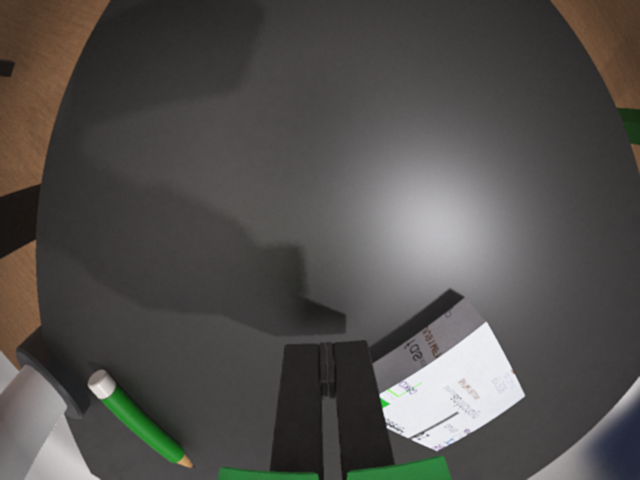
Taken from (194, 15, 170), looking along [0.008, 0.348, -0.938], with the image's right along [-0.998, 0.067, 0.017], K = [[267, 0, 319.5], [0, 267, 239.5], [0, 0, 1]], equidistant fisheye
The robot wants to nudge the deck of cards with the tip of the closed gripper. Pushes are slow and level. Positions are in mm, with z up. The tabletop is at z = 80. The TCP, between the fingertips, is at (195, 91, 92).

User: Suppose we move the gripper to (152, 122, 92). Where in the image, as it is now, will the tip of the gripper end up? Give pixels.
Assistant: (418, 385)

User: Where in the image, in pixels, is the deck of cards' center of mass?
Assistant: (451, 393)

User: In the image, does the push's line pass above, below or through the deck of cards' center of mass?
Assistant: Through it

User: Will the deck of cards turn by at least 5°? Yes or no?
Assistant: No

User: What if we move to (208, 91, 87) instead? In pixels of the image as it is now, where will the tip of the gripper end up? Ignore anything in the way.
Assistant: (295, 344)
